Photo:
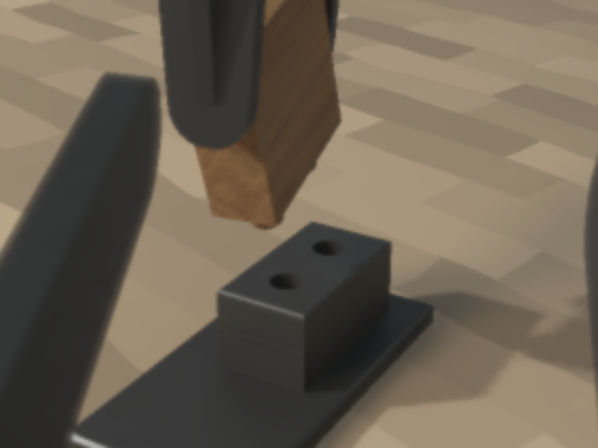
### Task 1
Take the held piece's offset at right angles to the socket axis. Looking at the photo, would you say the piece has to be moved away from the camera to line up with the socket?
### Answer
No
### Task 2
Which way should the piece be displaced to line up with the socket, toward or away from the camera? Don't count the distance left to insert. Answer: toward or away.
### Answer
toward
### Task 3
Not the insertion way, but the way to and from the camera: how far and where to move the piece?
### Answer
2.1 mm closer to the camera
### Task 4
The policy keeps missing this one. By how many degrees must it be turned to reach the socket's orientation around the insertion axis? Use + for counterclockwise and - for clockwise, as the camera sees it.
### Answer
-7°
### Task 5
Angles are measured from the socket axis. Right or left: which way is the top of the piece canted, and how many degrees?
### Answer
Left, 8 degrees
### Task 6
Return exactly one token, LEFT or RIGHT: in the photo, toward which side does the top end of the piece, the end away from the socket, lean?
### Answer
LEFT
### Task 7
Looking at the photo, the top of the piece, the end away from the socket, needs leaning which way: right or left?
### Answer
right
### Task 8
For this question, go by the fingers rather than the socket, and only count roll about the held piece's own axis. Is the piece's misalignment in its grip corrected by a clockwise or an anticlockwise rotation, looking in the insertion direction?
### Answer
Anticlockwise
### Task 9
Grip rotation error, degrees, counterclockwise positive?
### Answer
-5°
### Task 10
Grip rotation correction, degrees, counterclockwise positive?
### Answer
+5°
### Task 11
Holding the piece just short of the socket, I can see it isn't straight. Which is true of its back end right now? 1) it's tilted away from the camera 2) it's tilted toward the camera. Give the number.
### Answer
2
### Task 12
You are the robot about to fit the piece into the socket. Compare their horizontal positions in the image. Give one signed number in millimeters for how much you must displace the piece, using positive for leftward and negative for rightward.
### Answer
-4.5 mm
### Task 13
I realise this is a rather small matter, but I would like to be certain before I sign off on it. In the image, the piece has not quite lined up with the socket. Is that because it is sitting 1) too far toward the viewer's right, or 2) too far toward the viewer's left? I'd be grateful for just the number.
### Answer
2
